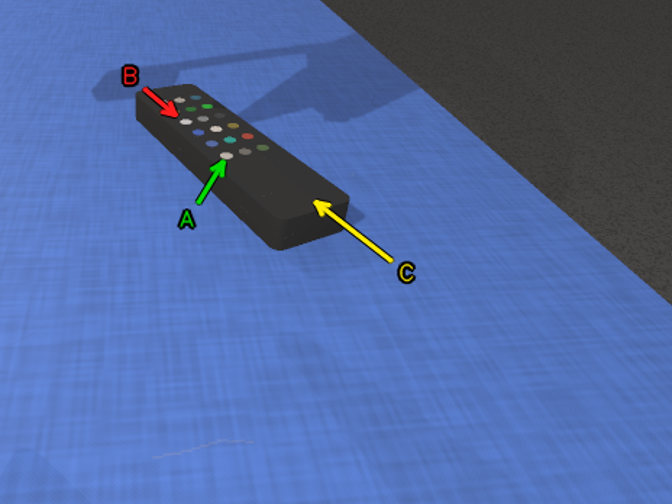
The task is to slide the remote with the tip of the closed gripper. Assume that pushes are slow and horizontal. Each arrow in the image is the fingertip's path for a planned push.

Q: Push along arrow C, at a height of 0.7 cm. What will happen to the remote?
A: It slides along with almost no turn.
